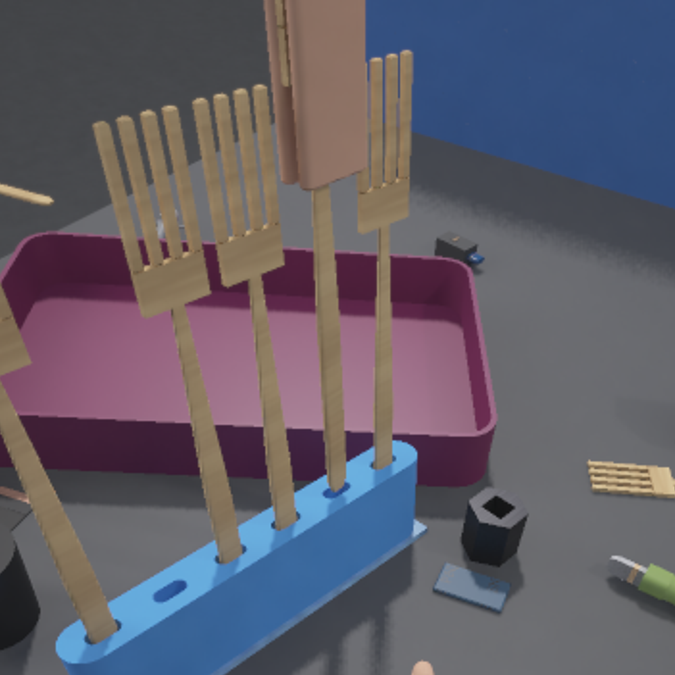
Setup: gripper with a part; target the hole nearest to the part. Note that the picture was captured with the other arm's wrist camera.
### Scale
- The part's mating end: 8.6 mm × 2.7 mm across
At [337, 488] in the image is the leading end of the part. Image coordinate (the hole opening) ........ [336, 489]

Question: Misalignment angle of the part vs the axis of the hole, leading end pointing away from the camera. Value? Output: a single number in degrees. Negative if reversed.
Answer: 0
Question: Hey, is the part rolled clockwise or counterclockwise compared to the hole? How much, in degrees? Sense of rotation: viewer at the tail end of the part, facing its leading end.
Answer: Unclear from this view: probably between 6 degrees clockwise and 24 degrees counterclockwise. I'd look again from closer, or from another side.
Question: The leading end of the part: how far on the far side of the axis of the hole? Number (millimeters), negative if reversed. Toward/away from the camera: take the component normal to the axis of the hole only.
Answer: -2.5
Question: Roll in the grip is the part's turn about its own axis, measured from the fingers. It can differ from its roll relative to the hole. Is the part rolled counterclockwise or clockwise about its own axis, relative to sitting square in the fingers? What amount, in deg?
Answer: Can't tell exactly from this view: somewhere between 25 degrees clockwise and 5 degrees counterclockwise. I'd look again from closer, or from another side.
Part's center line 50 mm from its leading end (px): [329, 353]
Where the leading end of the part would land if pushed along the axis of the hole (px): [337, 494]
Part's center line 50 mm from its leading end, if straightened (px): [329, 353]
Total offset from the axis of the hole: 2.6 mm
